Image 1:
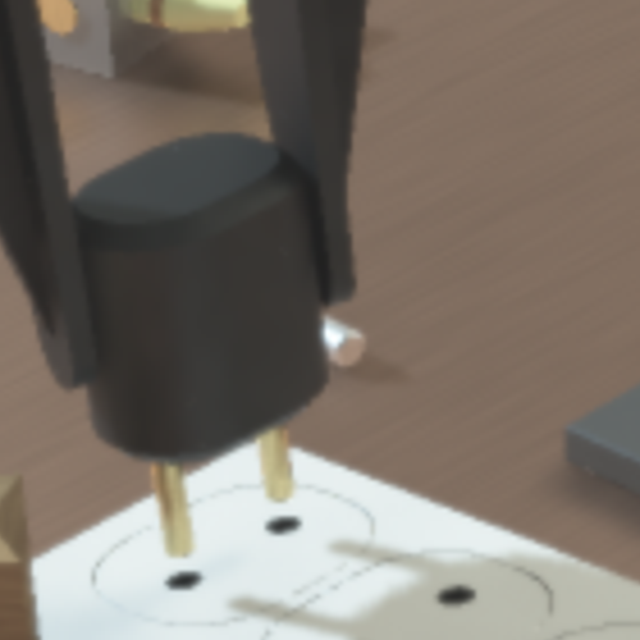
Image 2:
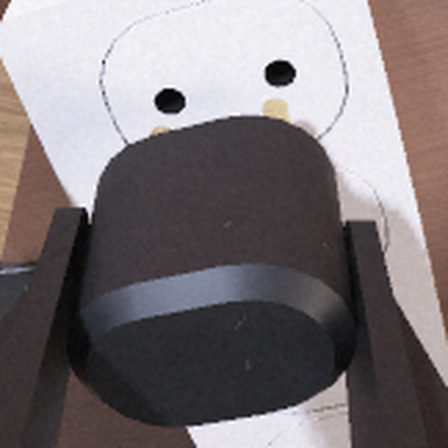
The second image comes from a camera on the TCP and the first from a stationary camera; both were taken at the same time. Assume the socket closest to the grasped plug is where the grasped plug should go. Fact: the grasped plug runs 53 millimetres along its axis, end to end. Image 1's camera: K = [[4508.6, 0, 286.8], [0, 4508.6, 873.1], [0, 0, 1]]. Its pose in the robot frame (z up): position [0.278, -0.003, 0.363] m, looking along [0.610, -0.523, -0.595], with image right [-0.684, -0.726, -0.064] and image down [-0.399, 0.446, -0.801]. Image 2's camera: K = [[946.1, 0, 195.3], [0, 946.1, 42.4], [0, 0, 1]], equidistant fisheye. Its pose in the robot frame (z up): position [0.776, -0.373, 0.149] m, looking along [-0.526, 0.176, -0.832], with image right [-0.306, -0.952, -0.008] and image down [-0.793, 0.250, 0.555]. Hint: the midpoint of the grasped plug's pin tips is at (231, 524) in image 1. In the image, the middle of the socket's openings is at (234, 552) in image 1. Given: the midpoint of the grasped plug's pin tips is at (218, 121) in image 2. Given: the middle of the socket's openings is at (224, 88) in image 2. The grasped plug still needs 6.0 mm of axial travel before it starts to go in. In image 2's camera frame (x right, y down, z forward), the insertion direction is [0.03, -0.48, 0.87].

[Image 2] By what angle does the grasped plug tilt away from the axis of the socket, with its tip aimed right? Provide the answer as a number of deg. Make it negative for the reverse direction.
0
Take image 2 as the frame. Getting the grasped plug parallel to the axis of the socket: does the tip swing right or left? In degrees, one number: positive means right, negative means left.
0
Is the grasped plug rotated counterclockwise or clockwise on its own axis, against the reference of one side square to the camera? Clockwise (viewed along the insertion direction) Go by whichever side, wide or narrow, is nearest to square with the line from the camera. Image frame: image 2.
Counterclockwise
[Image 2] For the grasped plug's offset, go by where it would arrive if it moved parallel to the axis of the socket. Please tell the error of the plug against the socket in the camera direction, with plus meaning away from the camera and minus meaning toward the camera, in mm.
+3 mm
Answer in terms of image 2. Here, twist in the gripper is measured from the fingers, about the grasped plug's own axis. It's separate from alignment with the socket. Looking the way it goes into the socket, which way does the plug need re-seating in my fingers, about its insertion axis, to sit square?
Clockwise
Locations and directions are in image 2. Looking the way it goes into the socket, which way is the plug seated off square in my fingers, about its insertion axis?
Counterclockwise
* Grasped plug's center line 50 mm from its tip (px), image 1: (180, 195)
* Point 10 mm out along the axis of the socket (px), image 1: (224, 489)
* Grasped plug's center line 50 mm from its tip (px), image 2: (210, 352)
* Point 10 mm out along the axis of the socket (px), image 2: (223, 121)
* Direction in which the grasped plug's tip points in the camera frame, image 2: [0.04, -0.48, 0.88]
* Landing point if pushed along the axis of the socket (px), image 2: (219, 101)
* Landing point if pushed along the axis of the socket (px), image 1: (236, 562)
